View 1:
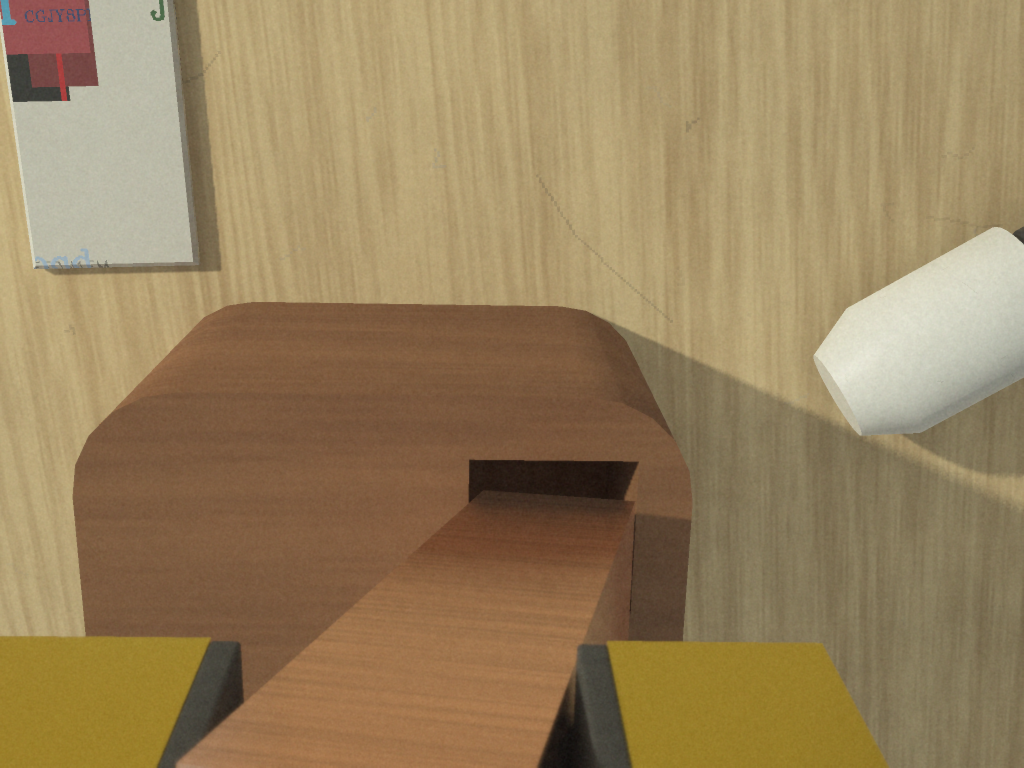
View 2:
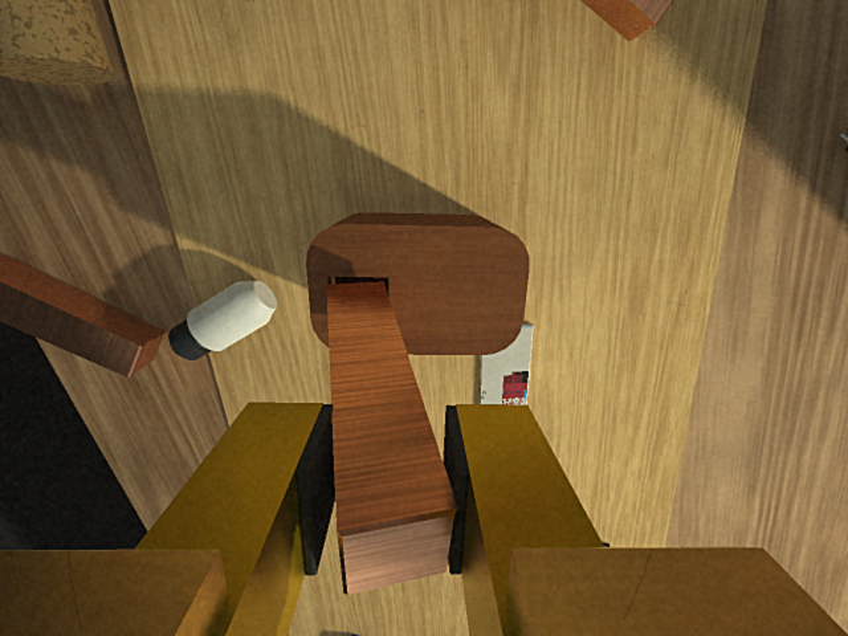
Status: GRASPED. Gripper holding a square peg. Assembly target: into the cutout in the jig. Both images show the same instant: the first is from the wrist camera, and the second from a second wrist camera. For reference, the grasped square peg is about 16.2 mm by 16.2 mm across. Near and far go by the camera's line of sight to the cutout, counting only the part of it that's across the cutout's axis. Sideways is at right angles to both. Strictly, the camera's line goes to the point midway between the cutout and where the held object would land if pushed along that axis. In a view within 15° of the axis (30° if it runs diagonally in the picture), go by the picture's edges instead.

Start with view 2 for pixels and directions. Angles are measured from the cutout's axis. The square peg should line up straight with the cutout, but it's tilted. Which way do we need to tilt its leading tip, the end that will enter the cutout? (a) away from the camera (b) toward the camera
a
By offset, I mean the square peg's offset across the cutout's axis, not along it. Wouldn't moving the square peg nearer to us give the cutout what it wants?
No
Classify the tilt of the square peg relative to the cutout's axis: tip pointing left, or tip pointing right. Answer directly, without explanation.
Left
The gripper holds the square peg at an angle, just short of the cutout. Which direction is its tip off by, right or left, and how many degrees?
Left, 16 degrees
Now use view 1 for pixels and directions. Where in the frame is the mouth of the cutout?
x=551, y=538
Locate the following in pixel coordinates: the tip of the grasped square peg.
x=555, y=569
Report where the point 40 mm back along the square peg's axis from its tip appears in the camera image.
x=481, y=702
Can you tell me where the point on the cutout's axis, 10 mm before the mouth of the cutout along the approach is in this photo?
x=557, y=579
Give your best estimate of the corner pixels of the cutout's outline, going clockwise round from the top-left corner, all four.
x=469, y=459, x=639, y=461, x=630, y=614, x=467, y=613
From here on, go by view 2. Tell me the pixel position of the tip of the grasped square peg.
x=356, y=306
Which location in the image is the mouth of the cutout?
x=359, y=306
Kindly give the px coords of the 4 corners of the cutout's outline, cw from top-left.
x=327, y=276, x=388, y=277, x=389, y=333, x=331, y=333
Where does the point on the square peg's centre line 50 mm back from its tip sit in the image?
x=378, y=433
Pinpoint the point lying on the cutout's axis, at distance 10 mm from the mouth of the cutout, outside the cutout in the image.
x=354, y=316
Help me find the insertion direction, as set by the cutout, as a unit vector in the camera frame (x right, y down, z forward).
[-0.03, -0.34, 0.94]
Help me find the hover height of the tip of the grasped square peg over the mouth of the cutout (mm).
4.9 mm
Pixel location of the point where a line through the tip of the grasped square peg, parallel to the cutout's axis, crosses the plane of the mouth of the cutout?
x=358, y=301
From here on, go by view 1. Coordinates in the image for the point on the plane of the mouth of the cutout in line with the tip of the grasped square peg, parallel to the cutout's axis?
x=553, y=549
